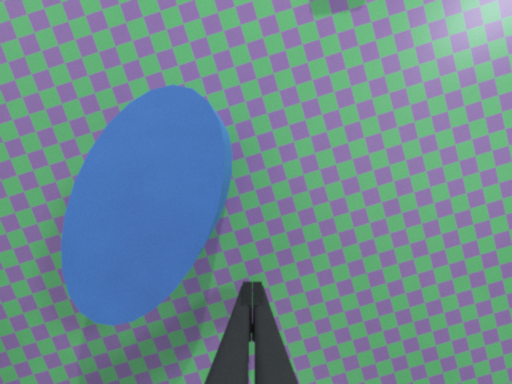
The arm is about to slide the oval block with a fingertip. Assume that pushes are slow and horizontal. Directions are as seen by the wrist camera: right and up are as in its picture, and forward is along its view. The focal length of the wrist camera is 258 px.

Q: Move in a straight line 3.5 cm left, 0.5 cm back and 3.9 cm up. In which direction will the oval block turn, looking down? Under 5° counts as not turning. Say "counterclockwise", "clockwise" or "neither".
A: neither

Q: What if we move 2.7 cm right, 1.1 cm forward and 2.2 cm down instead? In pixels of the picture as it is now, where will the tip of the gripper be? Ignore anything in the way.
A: [299, 328]

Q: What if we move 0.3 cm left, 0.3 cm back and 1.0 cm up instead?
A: [246, 280]
